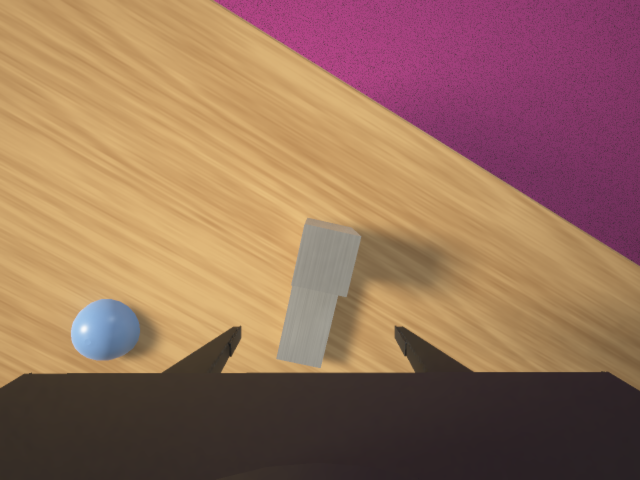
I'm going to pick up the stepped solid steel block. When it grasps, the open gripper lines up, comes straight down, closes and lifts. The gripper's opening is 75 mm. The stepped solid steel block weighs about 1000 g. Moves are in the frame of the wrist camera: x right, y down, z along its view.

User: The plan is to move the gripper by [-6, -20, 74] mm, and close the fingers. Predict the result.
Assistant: It's held firmly, and lifts cleanly.

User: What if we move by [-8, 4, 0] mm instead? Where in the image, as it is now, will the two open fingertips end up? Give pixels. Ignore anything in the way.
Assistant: [226, 339] and [378, 338]

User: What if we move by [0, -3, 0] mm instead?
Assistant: [241, 325] and [393, 325]

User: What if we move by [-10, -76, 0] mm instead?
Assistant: [220, 175] and [373, 176]

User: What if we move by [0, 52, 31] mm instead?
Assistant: [254, 406] and [382, 405]

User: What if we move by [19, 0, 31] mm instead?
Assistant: [286, 316] and [414, 316]

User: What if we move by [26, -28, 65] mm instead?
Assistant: [301, 263] and [409, 263]

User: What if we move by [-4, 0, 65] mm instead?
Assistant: [259, 304] and [367, 304]

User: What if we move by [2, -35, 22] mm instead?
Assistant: [254, 257] and [387, 257]
